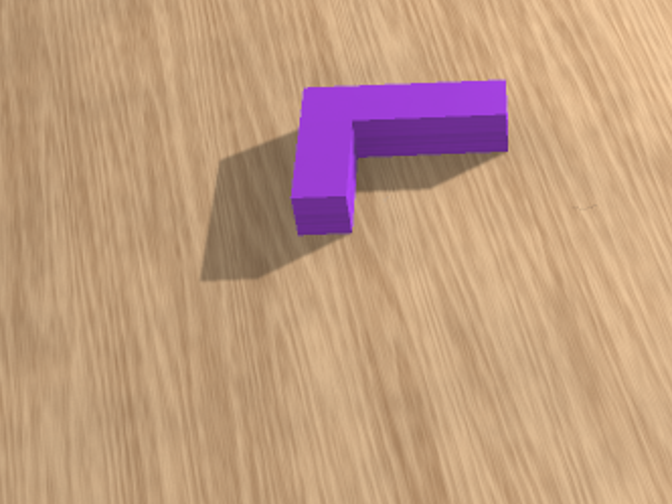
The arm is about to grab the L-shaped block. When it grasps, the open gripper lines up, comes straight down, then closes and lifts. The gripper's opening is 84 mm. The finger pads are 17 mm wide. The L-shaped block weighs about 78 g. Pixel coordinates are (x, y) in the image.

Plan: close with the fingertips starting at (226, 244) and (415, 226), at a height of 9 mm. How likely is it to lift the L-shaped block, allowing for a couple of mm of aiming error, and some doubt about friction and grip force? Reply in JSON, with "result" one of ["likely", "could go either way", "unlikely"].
{"result": "could go either way"}
